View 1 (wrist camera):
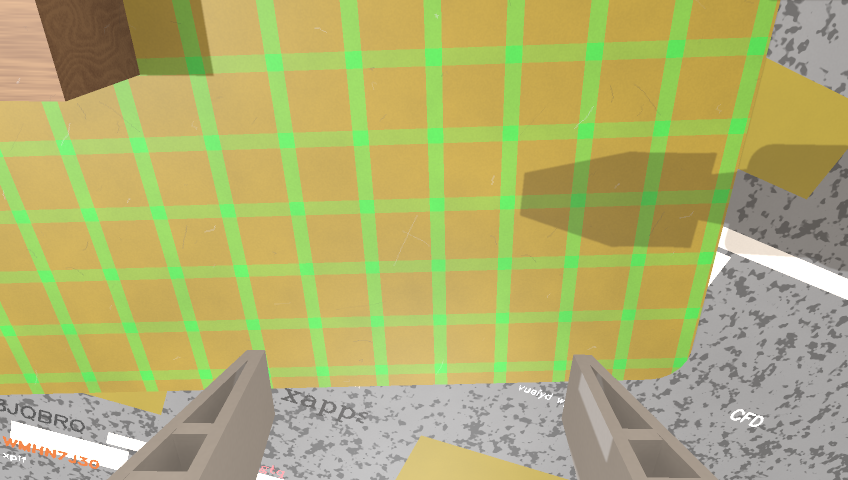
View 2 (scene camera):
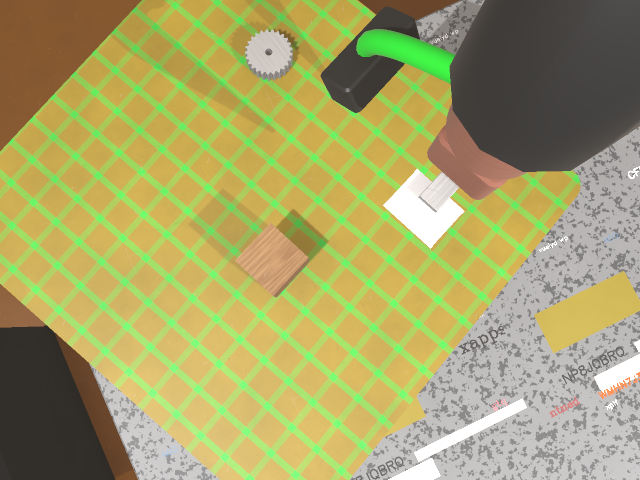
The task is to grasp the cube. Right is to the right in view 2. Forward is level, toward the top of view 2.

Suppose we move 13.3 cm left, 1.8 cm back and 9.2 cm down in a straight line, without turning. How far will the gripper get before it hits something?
About 12.2 cm
